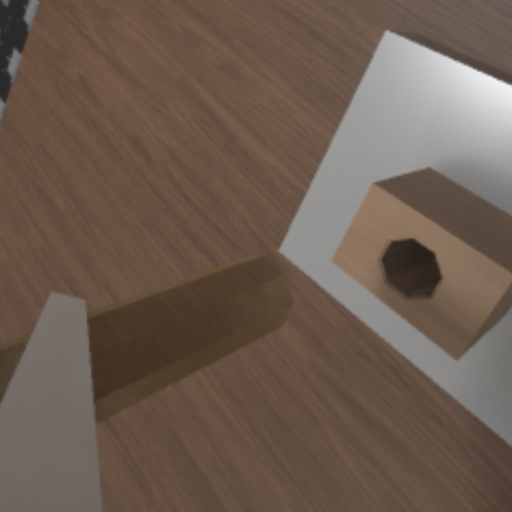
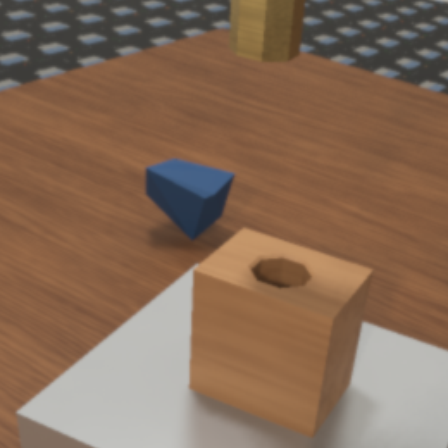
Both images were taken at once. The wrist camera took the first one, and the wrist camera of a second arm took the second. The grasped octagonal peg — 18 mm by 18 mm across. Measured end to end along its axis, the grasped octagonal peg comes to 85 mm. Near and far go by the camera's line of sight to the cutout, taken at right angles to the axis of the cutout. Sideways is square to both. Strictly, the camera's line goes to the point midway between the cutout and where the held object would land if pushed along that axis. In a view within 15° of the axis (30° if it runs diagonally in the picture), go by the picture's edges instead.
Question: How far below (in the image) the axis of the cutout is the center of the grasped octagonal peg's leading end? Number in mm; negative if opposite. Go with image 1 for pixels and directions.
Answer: -11.7
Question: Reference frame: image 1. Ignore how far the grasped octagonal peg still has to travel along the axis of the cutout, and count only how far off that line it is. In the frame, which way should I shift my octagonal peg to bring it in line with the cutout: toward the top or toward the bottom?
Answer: bottom
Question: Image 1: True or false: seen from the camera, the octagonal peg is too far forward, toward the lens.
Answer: False
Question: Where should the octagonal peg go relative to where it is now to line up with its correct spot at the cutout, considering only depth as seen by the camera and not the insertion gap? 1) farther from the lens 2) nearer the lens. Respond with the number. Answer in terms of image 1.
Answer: 2
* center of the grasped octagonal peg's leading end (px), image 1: x=261, y=291
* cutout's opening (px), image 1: x=409, y=268
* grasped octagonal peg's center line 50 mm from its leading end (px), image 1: x=112, y=355
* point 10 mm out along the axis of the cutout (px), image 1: x=395, y=275
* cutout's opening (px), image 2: x=281, y=270
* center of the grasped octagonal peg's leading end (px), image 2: x=264, y=50
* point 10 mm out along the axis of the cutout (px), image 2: x=284, y=242
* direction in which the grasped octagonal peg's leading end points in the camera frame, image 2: [-0.10, 0.78, 0.62]
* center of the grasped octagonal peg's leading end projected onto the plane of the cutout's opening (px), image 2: x=246, y=257
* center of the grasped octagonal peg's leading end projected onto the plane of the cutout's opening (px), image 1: x=375, y=242
